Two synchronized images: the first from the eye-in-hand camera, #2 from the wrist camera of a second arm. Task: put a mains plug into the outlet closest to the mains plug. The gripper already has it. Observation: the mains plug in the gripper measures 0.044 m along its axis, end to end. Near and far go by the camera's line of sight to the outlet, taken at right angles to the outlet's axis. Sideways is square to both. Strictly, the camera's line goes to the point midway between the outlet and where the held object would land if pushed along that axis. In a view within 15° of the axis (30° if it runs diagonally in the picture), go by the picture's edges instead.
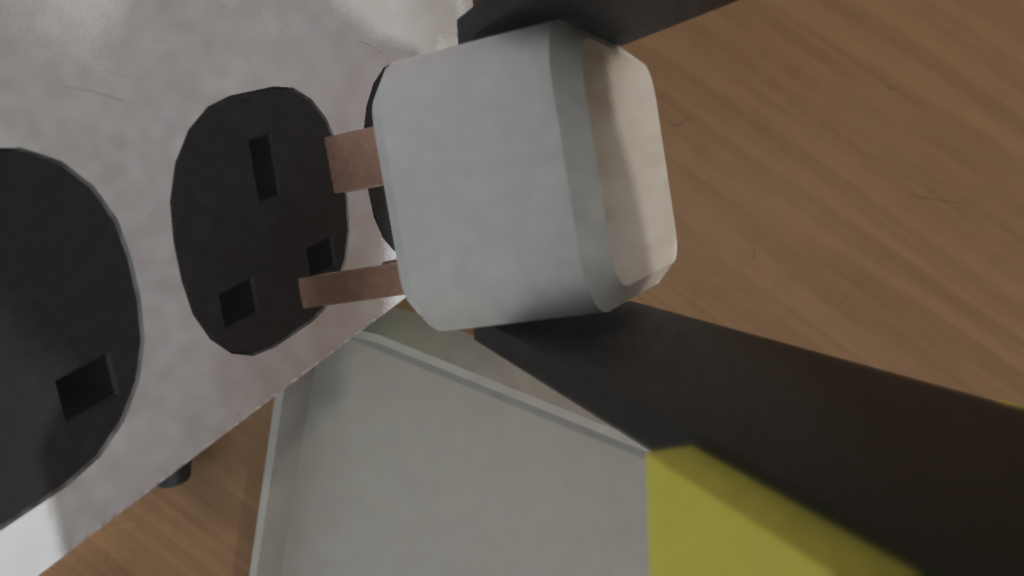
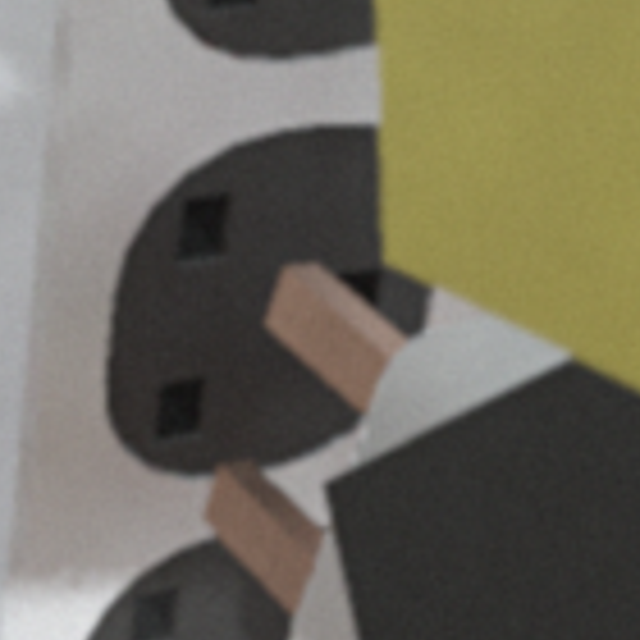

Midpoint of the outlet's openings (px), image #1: (273, 218)
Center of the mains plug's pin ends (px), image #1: (343, 217)
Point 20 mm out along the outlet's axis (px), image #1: (393, 220)
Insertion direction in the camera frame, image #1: [-0.94, -0.04, 0.34]
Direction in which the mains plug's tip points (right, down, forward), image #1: [-0.92, 0.12, 0.38]
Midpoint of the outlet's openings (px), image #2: (277, 307)
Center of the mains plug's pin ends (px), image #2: (329, 380)
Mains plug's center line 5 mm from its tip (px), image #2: (361, 409)
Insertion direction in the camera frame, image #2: [-0.37, -0.44, 0.82]
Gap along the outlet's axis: 11.3 mm
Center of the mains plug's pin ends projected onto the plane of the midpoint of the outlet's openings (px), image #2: (276, 316)
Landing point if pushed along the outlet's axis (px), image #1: (277, 215)
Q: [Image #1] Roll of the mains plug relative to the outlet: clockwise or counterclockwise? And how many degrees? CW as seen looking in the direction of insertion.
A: Clockwise, 12 deg
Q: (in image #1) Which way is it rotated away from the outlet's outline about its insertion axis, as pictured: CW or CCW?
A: CW
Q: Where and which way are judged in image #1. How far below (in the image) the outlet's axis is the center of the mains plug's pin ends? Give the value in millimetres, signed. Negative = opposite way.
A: -0.4
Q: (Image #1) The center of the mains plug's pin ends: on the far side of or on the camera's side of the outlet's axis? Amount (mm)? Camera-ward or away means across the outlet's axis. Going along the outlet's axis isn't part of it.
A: Far side, 1.0 mm
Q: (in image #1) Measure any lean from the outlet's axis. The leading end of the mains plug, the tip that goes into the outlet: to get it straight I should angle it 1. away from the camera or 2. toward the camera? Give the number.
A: 2
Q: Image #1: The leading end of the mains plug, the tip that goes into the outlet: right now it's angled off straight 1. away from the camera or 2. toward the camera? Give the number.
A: 1
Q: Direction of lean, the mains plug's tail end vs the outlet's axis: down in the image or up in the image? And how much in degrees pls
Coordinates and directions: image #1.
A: Up, 10 deg
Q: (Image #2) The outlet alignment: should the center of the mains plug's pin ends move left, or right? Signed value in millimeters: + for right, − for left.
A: +0.6
